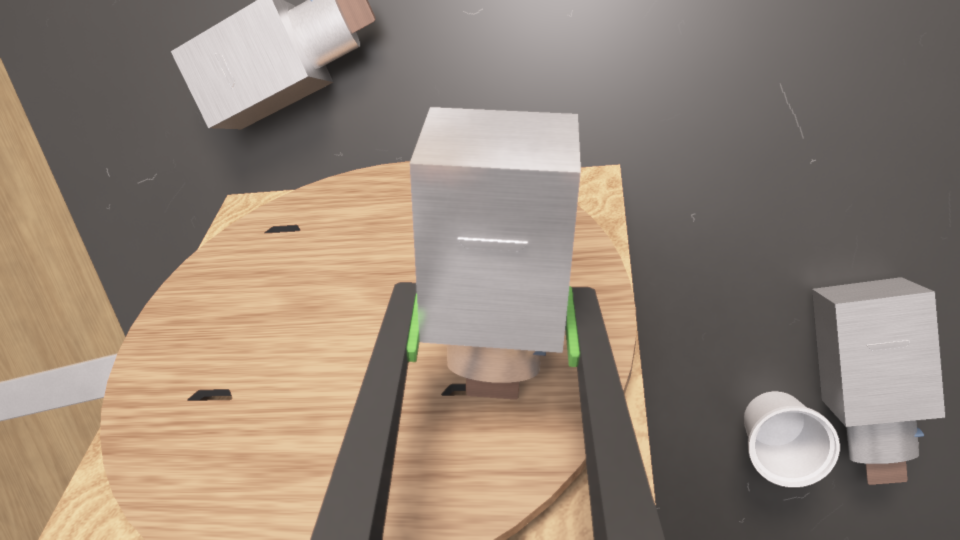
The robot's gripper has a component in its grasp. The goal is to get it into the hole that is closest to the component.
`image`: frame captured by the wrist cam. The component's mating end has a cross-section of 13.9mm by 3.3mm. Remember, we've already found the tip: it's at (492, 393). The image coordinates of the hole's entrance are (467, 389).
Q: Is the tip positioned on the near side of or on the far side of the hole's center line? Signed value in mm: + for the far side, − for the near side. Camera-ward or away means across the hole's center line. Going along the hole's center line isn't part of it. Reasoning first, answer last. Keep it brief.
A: Tip at (492, 393), hole at (467, 389)
Gap along the axis ≈ 3.7 mm
Pushed straight in, it lands at (494, 401)
Its miss has a component of 18.8 px to the near side
Scale that way ≈ 3.01 px/mm
Offset = 18.8 / 3.01 = 6.2 mm
Final answer: -6.2

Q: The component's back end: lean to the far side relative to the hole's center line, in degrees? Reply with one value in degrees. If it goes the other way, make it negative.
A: 5

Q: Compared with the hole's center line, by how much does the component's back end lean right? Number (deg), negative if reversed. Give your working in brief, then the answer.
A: Tip at (492, 393)
50 mm back along its center line: (496, 241)
If it were straight, that would be at (459, 260)
The difference has a component of 42.4 px right
At about 4.56 px/mm, that's 42.4 / 4.56 = 9.3 mm
Its back end leans asin(9.3 / 50) = 11° that way, so its tip points left
Final answer: 11

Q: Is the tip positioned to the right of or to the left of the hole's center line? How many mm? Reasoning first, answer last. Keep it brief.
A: Tip at (492, 393), hole at (467, 389)
Gap along the axis ≈ 3.7 mm
Pushed straight in, it lands at (494, 401)
Its miss has a component of 23.0 px right
Scale that way ≈ 3.64 px/mm
Offset = 23.0 / 3.64 = 6.3 mm
Final answer: 6.3 mm right

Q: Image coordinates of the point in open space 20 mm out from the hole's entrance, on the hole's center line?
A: (454, 344)

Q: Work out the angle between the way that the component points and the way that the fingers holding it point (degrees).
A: 90

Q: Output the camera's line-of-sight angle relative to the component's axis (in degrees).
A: 42

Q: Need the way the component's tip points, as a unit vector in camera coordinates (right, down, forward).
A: [-0.01, 0.79, 0.61]

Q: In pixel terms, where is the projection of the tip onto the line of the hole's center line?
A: (465, 381)
